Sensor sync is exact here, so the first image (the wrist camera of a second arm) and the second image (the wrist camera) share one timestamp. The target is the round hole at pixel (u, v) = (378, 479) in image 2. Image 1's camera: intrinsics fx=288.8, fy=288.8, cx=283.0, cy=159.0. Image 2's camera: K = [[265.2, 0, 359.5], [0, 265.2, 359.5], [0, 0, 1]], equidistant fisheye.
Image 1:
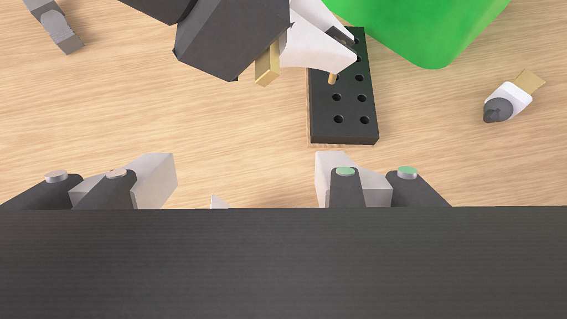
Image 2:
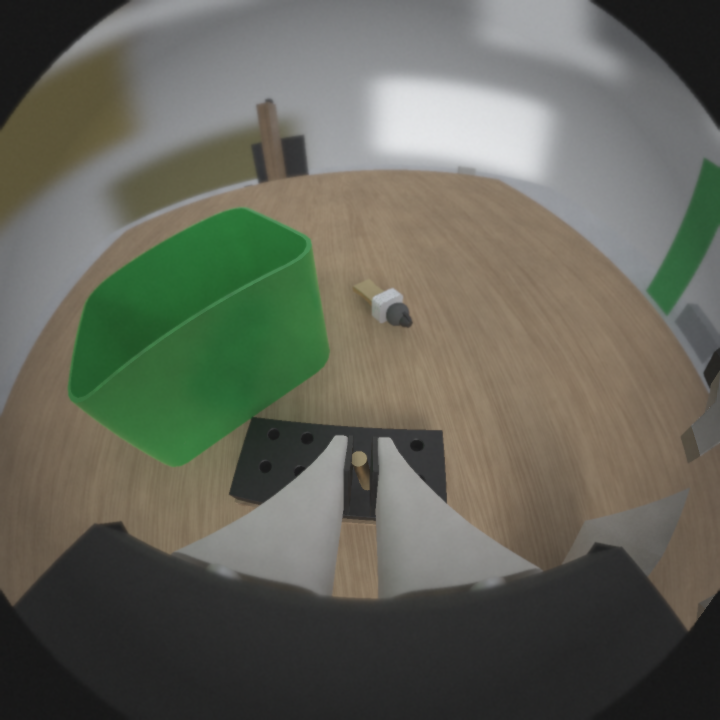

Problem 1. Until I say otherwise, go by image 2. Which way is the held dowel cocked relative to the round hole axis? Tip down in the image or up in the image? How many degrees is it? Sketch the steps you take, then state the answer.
Tip at (367, 484)
30 mm back along its center line: (359, 460)
If it were straight, that would be at (367, 460)
The difference has a component of 0.6 px down in the image
At about 2.96 px/mm, that's 0.6 / 2.96 = 0.2 mm
Its rear end leans asin(0.2 / 30) = 0° that way
So: 0 deg

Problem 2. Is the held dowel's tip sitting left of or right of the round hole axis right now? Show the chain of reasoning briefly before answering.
Tip at (367, 484), round hole at (378, 479)
Gap along the axis ≈ 10.6 mm
Pushed straight in, it lands at (367, 490)
Its miss has a component of 11.0 px left
Scale that way ≈ 2.22 px/mm
Offset = 11.0 / 2.22 = 5.0 mm
So: Left

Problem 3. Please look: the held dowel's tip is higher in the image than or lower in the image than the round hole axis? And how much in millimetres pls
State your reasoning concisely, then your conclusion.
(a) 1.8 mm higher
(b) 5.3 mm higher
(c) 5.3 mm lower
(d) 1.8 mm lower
Tip at (367, 484), round hole at (378, 479)
Gap along the axis ≈ 10.6 mm
Pushed straight in, it lands at (367, 490)
Its miss has a component of 11.0 px down in the image
Scale that way ≈ 2.07 px/mm
Offset = 11.0 / 2.07 = 5.3 mm
So: c

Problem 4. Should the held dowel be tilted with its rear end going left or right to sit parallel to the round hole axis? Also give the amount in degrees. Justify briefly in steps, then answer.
Tip at (367, 484)
30 mm back along its center line: (359, 460)
If it were straight, that would be at (367, 460)
The difference has a component of 8.1 px left
At about 3.23 px/mm, that's 8.1 / 3.23 = 2.5 mm
Its rear end leans asin(2.5 / 30) = 5° that way, so its tip points right
So: Right, 5 deg
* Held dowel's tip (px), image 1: (331, 81)
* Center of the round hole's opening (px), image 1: (336, 96)
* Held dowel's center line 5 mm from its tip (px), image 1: (332, 76)
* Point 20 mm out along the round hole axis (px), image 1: (343, 78)
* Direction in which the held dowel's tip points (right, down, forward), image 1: [-0.04, 0.48, 0.88]
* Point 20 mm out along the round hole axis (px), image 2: (380, 465)
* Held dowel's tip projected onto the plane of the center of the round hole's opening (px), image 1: (328, 91)
